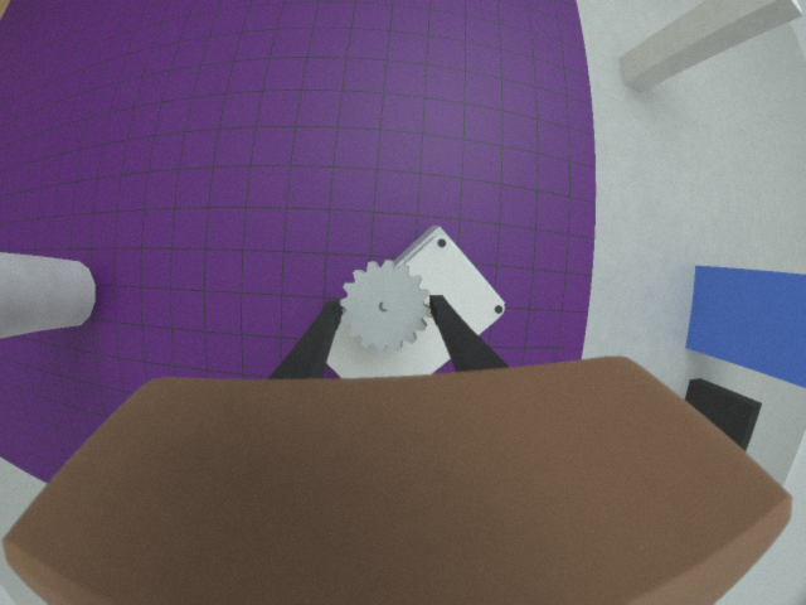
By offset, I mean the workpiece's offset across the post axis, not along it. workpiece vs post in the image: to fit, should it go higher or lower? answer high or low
low
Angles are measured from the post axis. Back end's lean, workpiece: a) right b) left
b
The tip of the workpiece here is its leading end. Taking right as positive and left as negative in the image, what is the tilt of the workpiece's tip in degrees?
7°
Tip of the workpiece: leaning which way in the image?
Right
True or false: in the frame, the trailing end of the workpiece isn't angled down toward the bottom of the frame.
True
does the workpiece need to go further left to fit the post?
no
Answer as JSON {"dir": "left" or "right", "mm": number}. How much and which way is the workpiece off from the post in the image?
{"dir": "left", "mm": 25.7}
